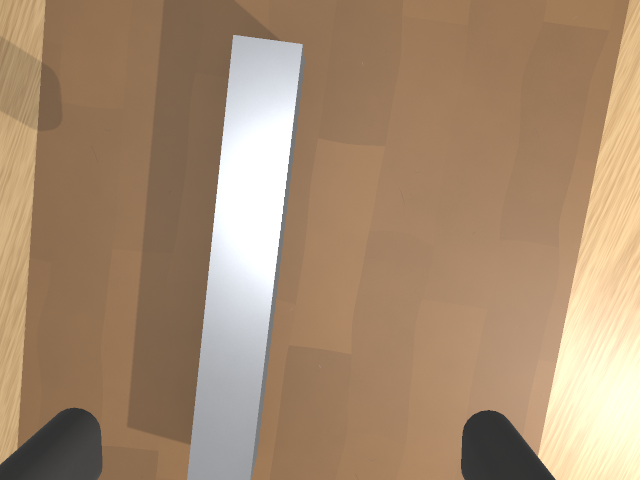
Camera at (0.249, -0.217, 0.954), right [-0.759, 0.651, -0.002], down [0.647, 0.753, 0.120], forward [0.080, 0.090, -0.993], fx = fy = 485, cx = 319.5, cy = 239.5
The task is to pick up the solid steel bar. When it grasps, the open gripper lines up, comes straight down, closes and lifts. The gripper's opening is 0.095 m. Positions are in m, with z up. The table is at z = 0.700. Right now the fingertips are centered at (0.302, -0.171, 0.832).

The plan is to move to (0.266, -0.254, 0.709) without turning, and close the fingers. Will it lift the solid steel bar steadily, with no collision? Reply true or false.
false

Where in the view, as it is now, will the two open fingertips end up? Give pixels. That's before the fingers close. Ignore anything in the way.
(151, 146) and (342, 147)

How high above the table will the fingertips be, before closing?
0.009 m
